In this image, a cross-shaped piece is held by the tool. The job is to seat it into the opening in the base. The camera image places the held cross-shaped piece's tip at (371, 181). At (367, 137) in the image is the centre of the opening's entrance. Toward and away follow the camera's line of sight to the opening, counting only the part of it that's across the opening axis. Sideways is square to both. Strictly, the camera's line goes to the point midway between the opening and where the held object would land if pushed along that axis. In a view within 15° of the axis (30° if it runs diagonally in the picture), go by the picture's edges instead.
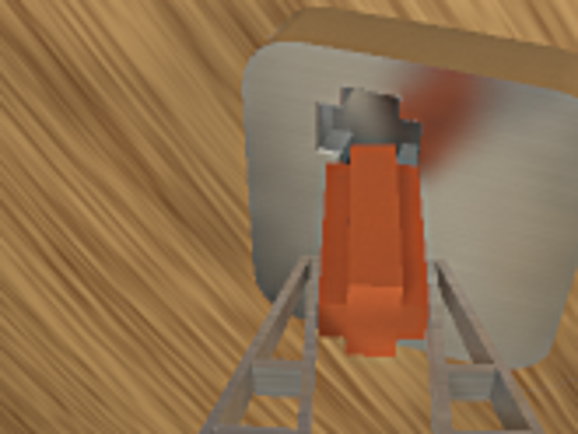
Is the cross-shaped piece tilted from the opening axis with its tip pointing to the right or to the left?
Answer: left
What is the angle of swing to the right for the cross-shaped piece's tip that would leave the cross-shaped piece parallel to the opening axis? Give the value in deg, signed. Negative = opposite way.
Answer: 16.7
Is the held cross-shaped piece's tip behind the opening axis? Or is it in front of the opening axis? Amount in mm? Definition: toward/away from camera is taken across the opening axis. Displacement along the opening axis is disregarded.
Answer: behind, 5.8 mm
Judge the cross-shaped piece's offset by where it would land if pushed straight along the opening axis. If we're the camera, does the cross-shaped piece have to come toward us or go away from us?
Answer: toward us
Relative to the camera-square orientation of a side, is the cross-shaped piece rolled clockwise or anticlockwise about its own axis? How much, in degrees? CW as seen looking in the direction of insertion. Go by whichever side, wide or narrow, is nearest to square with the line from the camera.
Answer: clockwise, 2.9°
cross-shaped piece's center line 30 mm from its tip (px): (372, 297)
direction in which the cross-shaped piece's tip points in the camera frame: [0.03, -0.60, 0.80]
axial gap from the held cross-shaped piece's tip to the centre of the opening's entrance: 4.1 mm
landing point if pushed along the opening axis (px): (377, 169)
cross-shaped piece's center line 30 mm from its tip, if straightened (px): (319, 286)
